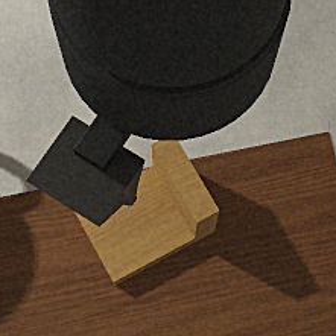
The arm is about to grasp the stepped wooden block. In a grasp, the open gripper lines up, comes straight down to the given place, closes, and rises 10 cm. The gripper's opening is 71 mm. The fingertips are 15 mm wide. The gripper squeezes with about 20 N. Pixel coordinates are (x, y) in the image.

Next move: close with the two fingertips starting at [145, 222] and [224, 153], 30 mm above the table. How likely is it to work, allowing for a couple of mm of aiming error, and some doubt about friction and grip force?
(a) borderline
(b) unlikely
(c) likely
c
